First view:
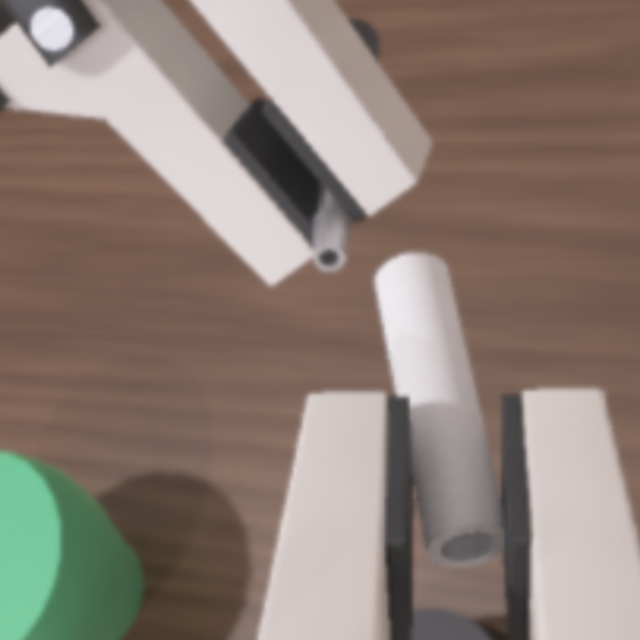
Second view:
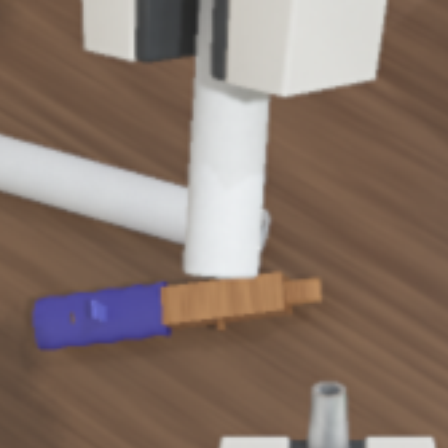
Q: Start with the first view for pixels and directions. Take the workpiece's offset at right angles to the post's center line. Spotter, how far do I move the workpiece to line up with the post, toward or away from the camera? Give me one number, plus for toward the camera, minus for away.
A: -6.4 mm

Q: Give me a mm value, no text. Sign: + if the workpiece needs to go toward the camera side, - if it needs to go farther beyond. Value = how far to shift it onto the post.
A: -6.4

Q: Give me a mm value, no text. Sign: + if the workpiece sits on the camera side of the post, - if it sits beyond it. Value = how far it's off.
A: 6.4

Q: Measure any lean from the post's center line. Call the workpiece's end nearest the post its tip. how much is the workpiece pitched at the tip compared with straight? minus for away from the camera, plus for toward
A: +17°

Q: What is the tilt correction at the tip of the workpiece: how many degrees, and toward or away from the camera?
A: 17° away from the camera

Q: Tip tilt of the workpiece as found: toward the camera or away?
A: As found, the tip is tilted 17° toward the camera.

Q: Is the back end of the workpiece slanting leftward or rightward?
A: It slants rightward.

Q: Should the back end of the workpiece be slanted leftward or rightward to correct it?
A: It should be slanted leftward.

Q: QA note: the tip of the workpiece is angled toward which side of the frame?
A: Left

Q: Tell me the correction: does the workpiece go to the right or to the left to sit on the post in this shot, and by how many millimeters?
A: To the left, 8.5 millimeters

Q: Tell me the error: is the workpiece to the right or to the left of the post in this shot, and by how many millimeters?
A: To the right, 8.5 millimeters
